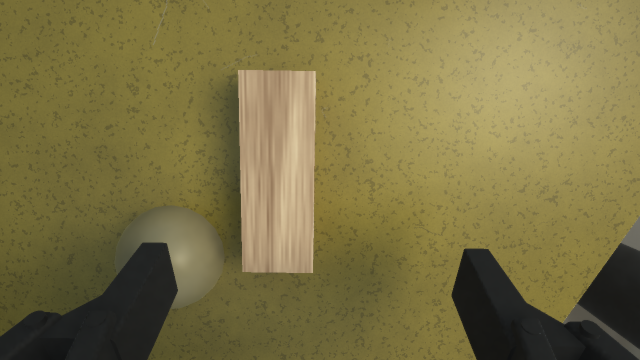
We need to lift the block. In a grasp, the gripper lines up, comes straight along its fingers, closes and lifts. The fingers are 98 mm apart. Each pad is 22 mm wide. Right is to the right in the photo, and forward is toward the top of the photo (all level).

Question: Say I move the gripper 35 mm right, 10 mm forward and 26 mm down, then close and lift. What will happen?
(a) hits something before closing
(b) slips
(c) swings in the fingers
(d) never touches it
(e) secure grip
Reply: a

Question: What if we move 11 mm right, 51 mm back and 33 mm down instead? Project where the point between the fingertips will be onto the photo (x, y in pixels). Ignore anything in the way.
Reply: [340, 345]

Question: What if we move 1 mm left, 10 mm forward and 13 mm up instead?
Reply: [311, 257]

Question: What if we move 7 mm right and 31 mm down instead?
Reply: [333, 240]

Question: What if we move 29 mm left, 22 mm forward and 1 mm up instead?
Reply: [229, 208]

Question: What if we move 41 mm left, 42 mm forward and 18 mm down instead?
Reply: [206, 144]

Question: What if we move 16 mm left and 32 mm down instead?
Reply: [277, 239]
